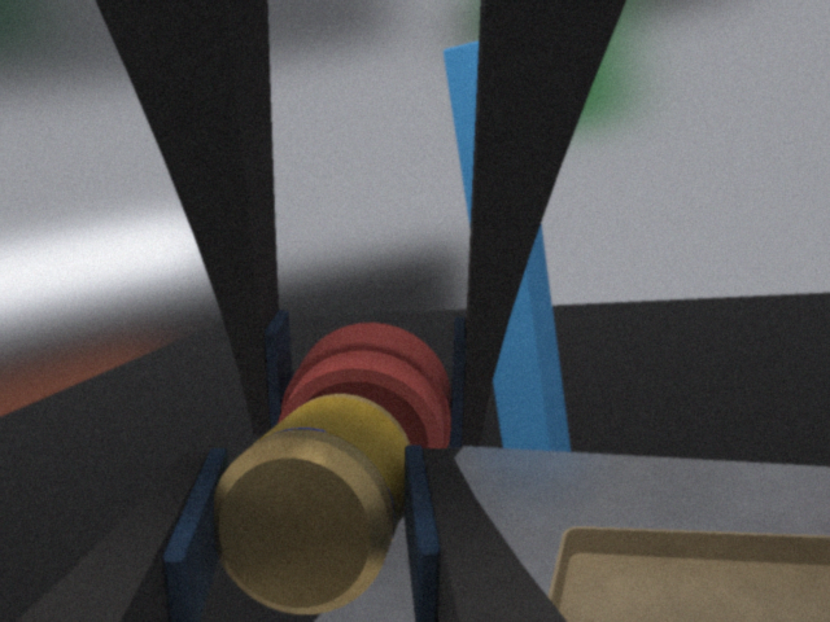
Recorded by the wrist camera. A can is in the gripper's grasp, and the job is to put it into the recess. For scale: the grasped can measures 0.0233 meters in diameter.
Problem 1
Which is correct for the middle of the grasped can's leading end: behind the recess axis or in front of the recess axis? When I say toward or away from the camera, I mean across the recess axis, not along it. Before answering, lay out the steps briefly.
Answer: Leading end at (345, 460), recess at (358, 447)
Gap along the axis ≈ 17.0 mm
Pushed straight in, it lands at (359, 416)
Its miss has a component of 29.2 px toward the viewer
Scale that way ≈ 4.78 px/mm
Offset = 29.2 / 4.78 = 6.1 mm
Final answer: In front
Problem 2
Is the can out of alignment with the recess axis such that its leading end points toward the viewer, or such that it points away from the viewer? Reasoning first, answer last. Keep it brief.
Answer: If it were straight, the can would be seen about 30° from end-on
It's seen about 22° from end-on
Its tail end leans 30 - 22 = 8° toward the viewer, so its leading end points away from the viewer
Final answer: Away
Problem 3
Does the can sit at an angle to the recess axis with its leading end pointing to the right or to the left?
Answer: Right
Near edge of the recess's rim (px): (377, 384)
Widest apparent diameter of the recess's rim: 140 px
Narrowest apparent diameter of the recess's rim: 126 px
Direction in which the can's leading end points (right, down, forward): [0.13, -0.10, 0.99]
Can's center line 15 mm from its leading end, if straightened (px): (329, 511)
